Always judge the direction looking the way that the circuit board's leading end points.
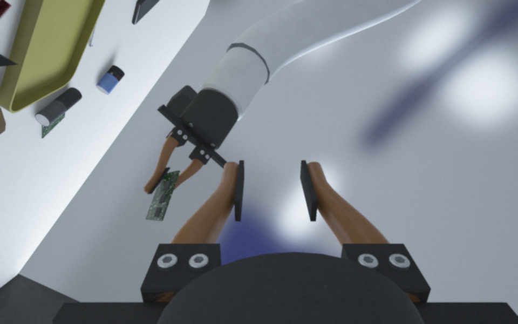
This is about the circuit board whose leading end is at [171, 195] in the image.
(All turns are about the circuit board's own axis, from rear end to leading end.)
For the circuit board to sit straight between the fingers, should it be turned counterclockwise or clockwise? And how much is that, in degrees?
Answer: counterclockwise, 16°
